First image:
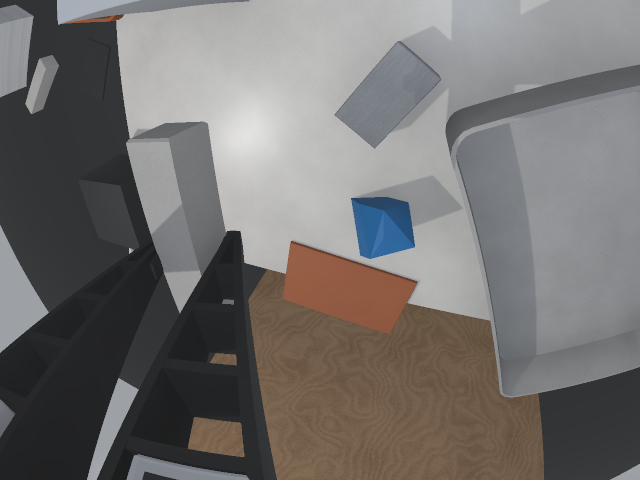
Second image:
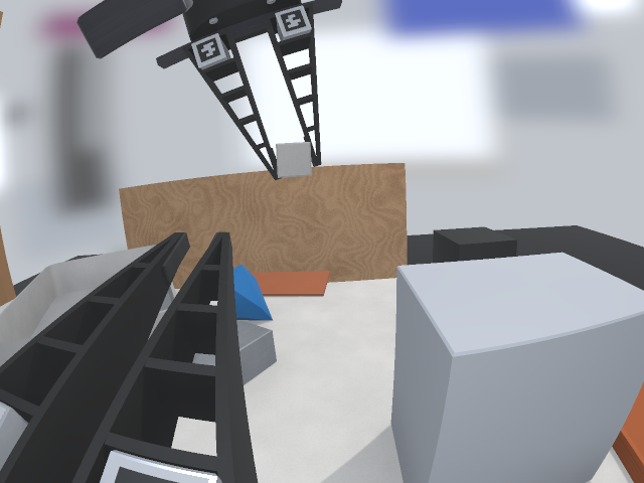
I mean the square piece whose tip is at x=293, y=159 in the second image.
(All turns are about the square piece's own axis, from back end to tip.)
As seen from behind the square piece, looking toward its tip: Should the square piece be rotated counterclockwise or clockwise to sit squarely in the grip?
Clockwise
